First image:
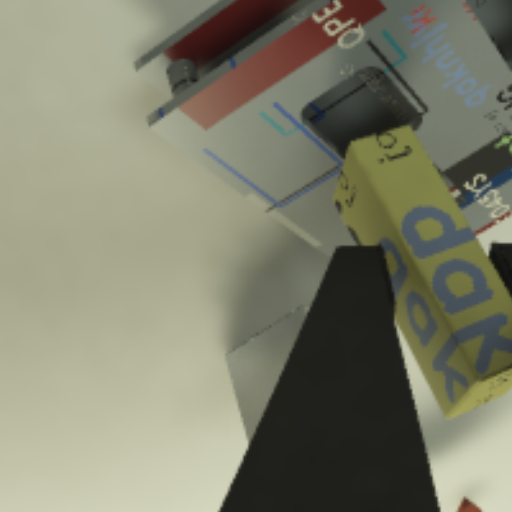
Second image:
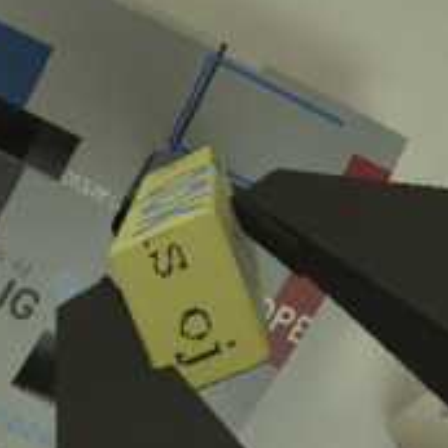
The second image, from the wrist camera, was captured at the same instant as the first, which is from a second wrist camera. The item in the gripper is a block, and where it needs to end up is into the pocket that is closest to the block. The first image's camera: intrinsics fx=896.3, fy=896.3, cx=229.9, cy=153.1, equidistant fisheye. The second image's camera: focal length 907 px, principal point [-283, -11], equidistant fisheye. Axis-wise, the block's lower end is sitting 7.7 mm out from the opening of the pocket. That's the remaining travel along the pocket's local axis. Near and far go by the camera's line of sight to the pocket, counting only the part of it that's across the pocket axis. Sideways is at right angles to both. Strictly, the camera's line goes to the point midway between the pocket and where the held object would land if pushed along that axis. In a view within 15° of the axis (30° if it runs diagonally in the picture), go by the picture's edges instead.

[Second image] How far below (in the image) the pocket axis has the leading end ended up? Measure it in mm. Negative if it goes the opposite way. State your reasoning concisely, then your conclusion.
Leading end at [200, 215], pocket at [190, 220]
Gap along the axis ≈ 7.7 mm
Pushed straight in, it lands at [192, 202]
Its miss has a component of 17.4 px toward the top of the picture
Scale that way ≈ 6.5 px/mm
Offset = 17.4 / 6.5 = 2.7 mm
Answer: -2.7
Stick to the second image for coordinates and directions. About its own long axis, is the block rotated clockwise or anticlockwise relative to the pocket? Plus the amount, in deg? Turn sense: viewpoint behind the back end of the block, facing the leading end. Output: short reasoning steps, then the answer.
Across its leading end, its midline runs from [167, 230] to [233, 199]
Matched to the pocket, that would run from [182, 247] to [218, 183]
So it's rolled about 37° clockwise
Answer: Clockwise, 37°
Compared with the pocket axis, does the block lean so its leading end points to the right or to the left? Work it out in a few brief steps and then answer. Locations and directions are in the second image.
Leading end at [200, 215]
30 mm back along its center line: [194, 272]
If it were straight, that would be at [241, 281]
The difference has a component of 46.9 px to the left
At about 8.59 px/mm, that's 46.9 / 8.59 = 5.5 mm
Its back end leans asin(5.5 / 30) = 11° that way, so its leading end points to the right
Answer: Right
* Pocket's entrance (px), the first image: [363, 118]
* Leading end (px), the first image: [369, 162]
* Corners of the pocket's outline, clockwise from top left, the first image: [292, 113], [374, 60], [428, 123], [354, 169]
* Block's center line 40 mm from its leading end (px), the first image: [484, 371]
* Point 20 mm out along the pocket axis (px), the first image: [404, 209]
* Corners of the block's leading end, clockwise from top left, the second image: [145, 179], [211, 147], [254, 251], [188, 281]
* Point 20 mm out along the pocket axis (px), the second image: [212, 258]
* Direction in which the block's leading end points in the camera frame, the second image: [0.52, 0.03, 0.86]
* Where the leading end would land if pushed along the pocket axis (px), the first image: [354, 128]
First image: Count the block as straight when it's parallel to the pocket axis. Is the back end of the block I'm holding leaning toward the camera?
No.
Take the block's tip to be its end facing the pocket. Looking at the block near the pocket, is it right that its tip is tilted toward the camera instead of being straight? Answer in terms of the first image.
Yes
